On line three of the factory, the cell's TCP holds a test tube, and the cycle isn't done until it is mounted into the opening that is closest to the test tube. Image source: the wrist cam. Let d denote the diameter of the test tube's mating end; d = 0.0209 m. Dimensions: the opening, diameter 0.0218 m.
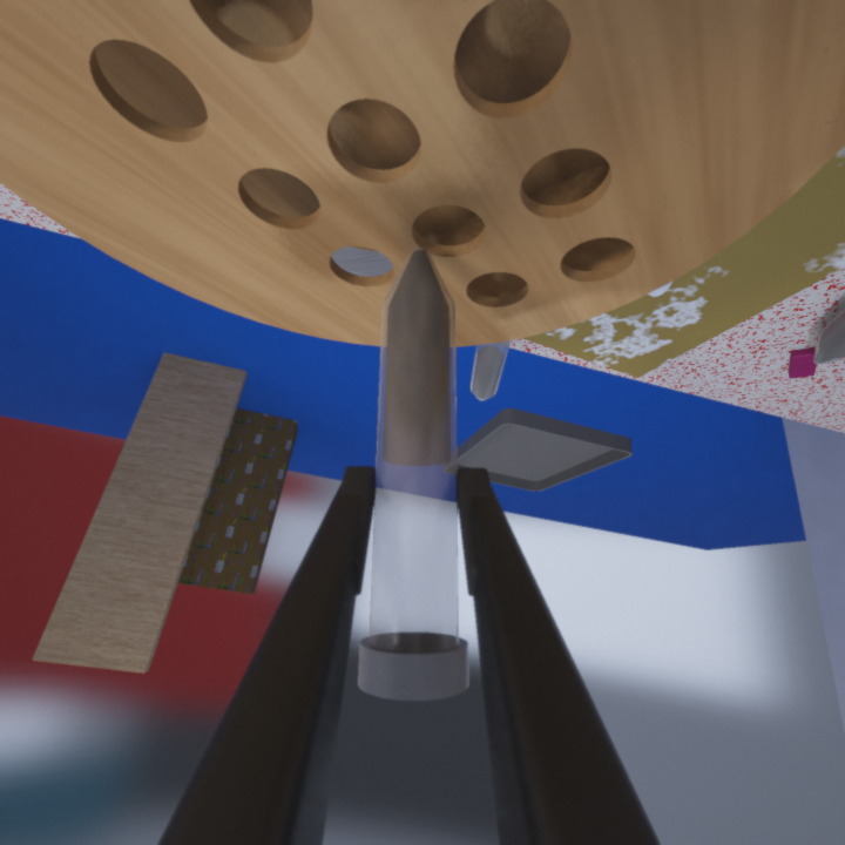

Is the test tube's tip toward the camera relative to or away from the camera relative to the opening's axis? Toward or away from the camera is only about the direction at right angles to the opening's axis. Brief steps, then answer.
Tip at (419, 252), opening at (448, 233)
Gap along the axis ≈ 3.9 mm
Pushed straight in, it lands at (420, 241)
Its miss has a component of 10.1 px away from the camera
Scale that way ≈ 2.3 px/mm
Offset = 10.1 / 2.3 = 4.4 mm
Answer: away

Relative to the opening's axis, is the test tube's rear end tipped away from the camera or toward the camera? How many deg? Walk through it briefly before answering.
Tip at (419, 252)
50 mm back along its center line: (417, 411)
If it were straight, that would be at (408, 410)
The difference has a component of 0.0 px away from the camera
At about 1.12 px/mm, that's 0.0 / 1.12 = 0.0 mm
Its rear end leans asin(0.0 / 50) = 0° that way
Answer: 0°

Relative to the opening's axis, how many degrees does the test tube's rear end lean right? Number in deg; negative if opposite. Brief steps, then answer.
Tip at (419, 252)
50 mm back along its center line: (417, 411)
If it were straight, that would be at (408, 410)
The difference has a component of 9.4 px right
At about 3.72 px/mm, that's 9.4 / 3.72 = 2.5 mm
Its rear end leans asin(2.5 / 50) = 3° that way, so its tip points left
Answer: 3

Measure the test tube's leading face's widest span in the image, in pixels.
17 px

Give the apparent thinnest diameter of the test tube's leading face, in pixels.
11 px

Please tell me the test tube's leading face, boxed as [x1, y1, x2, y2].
[410, 246, 428, 258]

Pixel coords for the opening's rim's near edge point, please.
(451, 205)

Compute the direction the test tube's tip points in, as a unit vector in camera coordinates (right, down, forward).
[0.01, -0.96, 0.28]

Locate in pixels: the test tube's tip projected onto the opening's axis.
(447, 244)
